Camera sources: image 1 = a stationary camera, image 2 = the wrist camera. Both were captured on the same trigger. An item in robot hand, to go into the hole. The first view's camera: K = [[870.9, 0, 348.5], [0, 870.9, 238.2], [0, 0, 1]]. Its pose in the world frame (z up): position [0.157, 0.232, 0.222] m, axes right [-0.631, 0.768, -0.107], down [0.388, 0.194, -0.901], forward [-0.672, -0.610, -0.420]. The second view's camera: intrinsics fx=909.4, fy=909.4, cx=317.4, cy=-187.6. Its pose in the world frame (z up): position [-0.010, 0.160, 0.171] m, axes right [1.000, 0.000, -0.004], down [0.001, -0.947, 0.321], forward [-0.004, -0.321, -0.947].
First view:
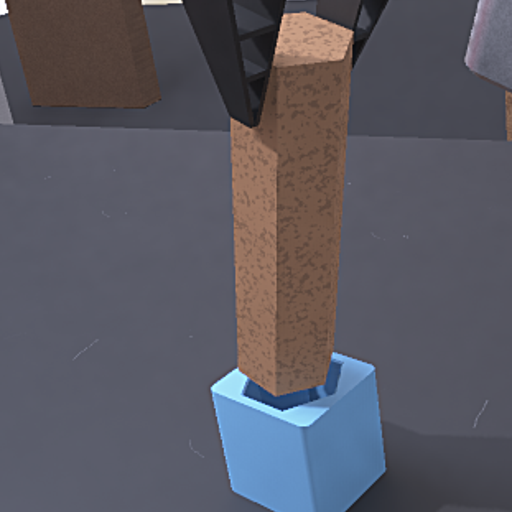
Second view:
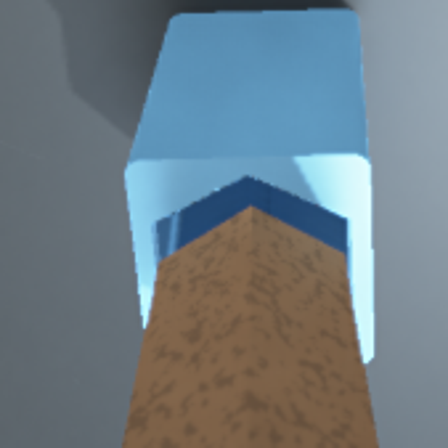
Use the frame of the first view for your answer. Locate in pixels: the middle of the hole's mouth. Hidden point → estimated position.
[292, 378]

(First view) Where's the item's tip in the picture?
[286, 359]

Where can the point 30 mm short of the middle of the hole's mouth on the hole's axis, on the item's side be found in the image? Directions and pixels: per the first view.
[281, 305]

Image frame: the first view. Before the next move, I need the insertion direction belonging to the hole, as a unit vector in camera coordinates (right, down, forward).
[0.11, 0.90, 0.42]

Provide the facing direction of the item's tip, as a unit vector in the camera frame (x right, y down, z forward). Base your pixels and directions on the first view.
[-0.06, 0.79, 0.61]

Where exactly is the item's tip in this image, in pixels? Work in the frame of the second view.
[252, 309]

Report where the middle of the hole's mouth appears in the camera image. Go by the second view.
[254, 267]

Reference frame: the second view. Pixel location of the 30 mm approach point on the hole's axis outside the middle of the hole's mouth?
[239, 433]

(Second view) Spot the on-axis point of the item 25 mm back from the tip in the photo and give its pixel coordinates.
[251, 418]

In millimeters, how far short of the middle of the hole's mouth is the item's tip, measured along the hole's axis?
8 mm

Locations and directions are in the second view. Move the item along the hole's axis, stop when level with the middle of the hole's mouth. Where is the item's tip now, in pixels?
[255, 273]

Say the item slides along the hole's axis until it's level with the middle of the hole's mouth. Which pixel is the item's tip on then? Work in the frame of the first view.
[289, 377]

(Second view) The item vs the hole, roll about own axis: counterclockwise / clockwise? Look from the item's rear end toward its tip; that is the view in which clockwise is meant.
clockwise

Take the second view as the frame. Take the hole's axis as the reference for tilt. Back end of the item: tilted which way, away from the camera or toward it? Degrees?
Toward the camera, 15.6°

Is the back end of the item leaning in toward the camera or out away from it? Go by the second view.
toward

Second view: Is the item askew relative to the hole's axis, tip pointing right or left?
left

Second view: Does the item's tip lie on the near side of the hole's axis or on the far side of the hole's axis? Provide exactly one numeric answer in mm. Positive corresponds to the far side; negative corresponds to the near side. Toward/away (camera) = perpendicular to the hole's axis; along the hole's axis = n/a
1

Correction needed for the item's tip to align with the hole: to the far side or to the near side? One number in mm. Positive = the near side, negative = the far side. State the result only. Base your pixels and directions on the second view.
1

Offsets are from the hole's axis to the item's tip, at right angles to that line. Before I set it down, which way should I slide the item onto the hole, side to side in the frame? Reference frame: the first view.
Right

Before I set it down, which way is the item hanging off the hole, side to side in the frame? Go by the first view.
Left

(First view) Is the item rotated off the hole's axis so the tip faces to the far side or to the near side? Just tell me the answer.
far side

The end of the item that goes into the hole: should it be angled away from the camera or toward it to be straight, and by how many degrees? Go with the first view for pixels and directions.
Toward the camera, 14.1°

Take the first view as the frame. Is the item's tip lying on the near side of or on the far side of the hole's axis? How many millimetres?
far side, 1 mm
